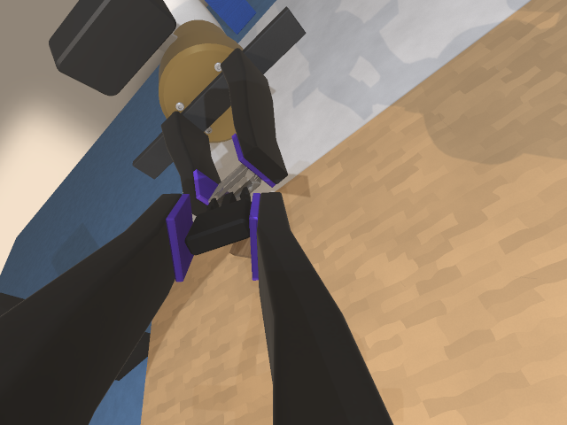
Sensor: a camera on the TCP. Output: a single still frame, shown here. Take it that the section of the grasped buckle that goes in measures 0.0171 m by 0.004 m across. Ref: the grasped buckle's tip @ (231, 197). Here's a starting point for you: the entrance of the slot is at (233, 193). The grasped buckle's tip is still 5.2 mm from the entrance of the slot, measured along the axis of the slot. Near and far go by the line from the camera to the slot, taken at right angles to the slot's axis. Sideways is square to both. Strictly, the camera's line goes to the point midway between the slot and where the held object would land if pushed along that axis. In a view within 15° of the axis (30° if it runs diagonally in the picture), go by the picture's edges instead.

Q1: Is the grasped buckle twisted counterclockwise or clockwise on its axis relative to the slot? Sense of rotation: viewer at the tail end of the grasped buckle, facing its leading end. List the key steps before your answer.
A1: Across its leading end, its midline runs from (213, 203) to (248, 190)
Matched to the slot, that would run from (217, 208) to (244, 184)
So it's rolled about 21° clockwise
=> clockwise
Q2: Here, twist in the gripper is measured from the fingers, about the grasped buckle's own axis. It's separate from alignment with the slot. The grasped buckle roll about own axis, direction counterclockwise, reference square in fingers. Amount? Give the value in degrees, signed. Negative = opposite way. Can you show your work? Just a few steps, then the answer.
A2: Across its leading end, its midline runs from (213, 203) to (248, 190)
Square in the fingers, that would run from (211, 197) to (250, 196)
So it's rolled about 19° counterclockwise
=> 19
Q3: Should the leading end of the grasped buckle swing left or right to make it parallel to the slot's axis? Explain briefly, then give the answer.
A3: Leading end at (231, 197)
30 mm back along its center line: (220, 230)
If it were straight, that would be at (215, 229)
The difference has a component of 5.1 px right
At about 3.11 px/mm, that's 5.1 / 3.11 = 1.6 mm
Its tail end leans asin(1.6 / 30) = 3° that way, so its leading end points left
=> right
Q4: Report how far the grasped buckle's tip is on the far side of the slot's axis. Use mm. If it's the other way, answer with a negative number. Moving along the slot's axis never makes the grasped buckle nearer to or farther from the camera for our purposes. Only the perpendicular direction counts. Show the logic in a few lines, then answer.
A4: Leading end at (231, 197), slot at (233, 193)
Gap along the axis ≈ 5.2 mm
Pushed straight in, it lands at (233, 192)
Its miss has a component of 0.3 px toward the camera
Scale that way ≈ 2.22 px/mm
Offset = 0.3 / 2.22 = 0.1 mm
=> -0.1
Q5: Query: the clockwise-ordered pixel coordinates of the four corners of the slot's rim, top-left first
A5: (214, 202), (245, 175), (253, 184), (222, 210)
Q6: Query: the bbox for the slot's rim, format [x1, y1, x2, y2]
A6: [214, 175, 253, 210]
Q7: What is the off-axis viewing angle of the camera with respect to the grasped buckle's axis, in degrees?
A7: 22
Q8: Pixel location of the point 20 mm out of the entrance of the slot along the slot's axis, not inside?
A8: (225, 211)
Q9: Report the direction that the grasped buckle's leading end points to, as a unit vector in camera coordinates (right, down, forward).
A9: [-0.02, -0.40, 0.91]
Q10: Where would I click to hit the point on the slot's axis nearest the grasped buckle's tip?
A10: (231, 197)
